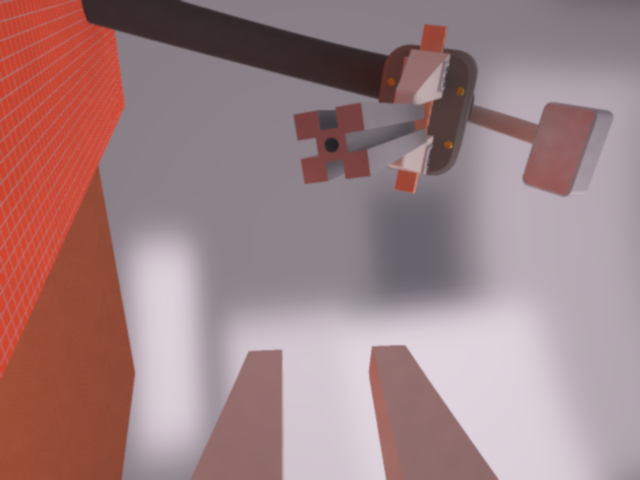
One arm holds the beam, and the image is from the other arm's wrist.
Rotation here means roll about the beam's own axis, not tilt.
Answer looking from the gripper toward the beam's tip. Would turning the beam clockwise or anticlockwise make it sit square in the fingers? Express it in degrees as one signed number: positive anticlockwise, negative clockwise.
18
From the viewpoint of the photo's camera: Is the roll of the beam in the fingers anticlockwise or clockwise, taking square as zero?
anticlockwise
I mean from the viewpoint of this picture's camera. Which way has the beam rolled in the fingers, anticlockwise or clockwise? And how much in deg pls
anticlockwise, 18°
